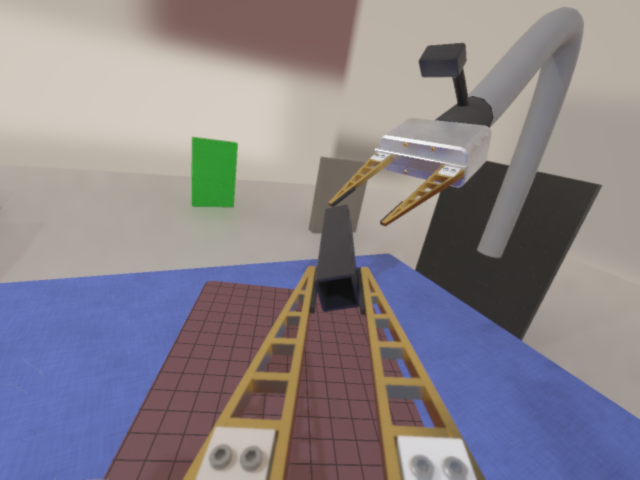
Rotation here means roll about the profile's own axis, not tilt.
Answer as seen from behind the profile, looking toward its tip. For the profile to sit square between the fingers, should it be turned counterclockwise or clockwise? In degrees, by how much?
clockwise, 12°
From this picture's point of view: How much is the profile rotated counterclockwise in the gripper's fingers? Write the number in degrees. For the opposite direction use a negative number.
+12
